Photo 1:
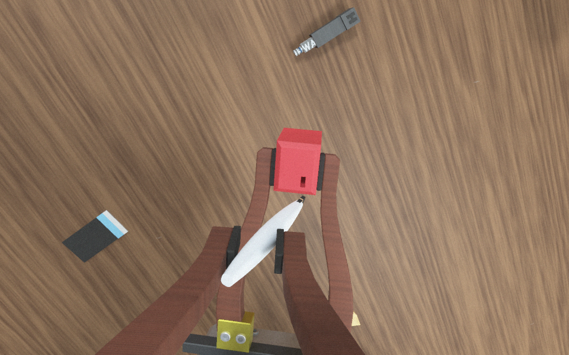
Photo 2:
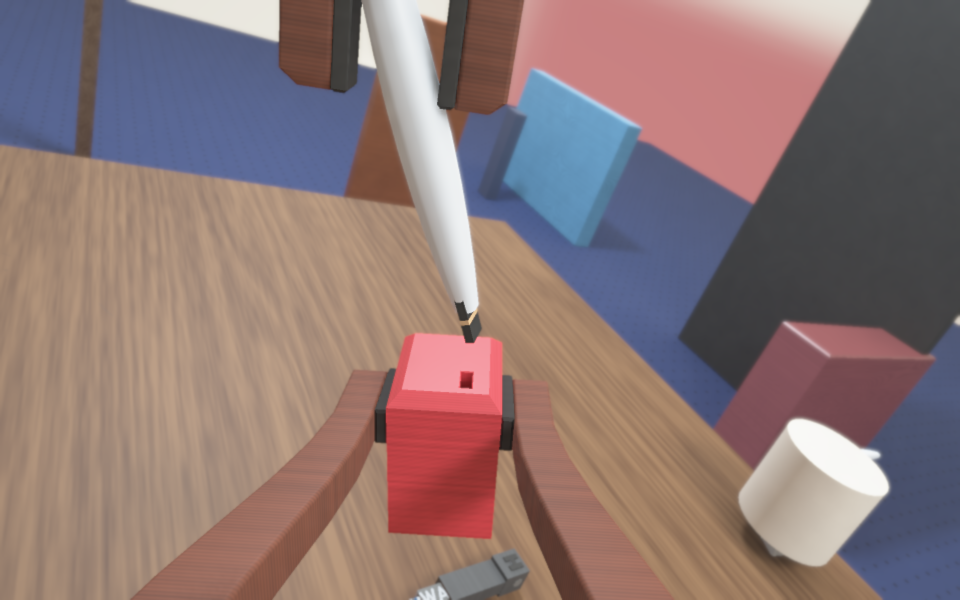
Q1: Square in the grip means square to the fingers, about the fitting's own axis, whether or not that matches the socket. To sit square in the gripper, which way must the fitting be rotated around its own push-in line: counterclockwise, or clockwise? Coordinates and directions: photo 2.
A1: It must be rotated counterclockwise, by 15.3 degrees.
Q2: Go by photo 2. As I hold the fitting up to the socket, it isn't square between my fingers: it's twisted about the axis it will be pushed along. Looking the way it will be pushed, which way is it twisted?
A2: Clockwise
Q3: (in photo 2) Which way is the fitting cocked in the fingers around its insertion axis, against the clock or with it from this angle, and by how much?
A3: With the clock, 15.3°
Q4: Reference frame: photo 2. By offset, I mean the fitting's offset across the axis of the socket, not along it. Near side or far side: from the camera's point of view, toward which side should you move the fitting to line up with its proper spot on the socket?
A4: Far side
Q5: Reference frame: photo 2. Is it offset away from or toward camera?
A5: Toward
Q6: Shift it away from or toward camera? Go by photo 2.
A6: Away
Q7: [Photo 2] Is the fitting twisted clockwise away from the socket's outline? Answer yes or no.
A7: Yes
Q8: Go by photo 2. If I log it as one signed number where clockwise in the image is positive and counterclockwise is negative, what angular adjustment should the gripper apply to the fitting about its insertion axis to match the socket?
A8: -15.3°
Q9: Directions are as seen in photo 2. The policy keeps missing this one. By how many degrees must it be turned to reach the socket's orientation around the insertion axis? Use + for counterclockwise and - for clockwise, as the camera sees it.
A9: 15.3°
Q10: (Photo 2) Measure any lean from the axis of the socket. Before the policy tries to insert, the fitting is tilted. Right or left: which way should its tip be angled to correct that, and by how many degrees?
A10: Left, 15.2 degrees
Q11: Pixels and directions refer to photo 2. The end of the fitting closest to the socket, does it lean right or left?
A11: It leans right.
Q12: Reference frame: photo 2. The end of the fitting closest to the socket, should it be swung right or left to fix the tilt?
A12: It should be swung left.
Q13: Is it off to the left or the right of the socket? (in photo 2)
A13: right
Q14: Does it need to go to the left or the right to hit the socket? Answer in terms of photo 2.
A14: left
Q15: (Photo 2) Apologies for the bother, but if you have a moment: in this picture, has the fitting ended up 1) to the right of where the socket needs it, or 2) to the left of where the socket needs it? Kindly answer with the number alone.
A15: 1
